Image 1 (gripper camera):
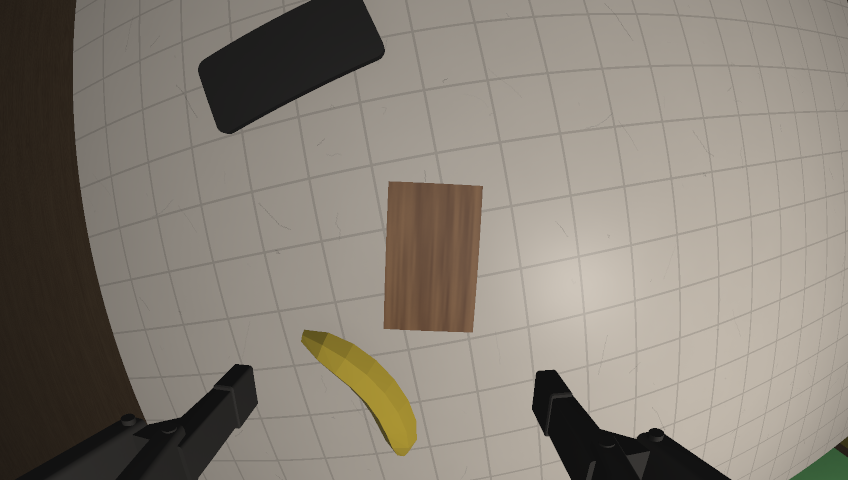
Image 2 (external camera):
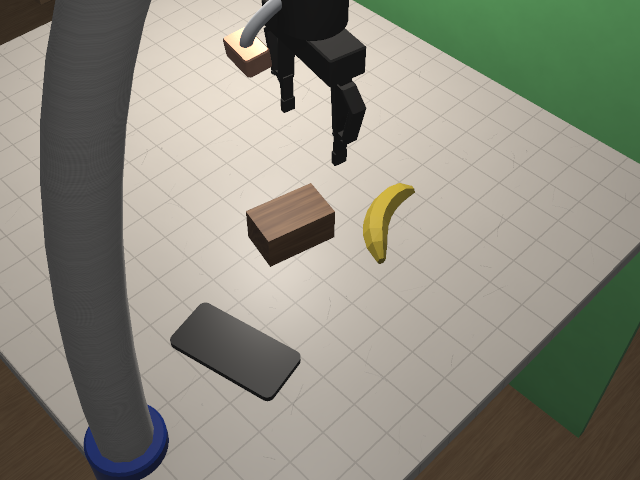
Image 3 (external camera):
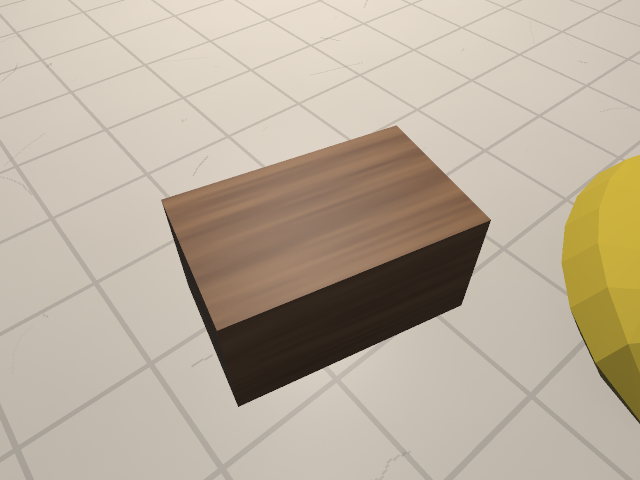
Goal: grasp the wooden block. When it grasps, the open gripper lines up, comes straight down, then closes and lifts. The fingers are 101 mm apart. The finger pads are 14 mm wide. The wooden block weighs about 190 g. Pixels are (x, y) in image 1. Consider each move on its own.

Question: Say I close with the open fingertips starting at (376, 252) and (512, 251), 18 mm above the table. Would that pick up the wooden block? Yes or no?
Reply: Yes

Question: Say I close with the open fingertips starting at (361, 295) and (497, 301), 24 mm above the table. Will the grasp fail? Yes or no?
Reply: No

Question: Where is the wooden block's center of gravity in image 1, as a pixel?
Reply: (431, 253)

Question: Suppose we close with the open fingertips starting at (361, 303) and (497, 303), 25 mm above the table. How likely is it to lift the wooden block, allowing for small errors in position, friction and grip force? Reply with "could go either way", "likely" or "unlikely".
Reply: likely

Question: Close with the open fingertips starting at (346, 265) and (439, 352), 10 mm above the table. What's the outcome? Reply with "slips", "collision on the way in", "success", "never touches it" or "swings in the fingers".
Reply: slips

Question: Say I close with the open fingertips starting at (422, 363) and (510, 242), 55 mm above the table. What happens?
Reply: The fingers miss it, and close on air.

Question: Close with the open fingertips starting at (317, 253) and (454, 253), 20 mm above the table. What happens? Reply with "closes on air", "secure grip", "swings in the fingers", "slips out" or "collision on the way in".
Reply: collision on the way in

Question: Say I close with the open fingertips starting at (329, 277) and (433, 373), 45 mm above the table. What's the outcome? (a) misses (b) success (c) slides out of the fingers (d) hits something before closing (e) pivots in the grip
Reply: c

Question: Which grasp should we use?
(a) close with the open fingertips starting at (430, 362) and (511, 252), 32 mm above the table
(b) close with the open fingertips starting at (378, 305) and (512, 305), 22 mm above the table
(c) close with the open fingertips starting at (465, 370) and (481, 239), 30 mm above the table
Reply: (b)

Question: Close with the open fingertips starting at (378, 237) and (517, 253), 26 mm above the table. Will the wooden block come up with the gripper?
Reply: Yes

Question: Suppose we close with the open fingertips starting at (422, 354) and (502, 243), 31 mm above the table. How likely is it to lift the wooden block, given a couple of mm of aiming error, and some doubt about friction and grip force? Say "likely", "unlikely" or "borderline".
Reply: unlikely

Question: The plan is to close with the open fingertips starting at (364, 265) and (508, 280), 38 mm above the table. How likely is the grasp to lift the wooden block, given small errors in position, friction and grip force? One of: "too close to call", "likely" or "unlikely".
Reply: likely
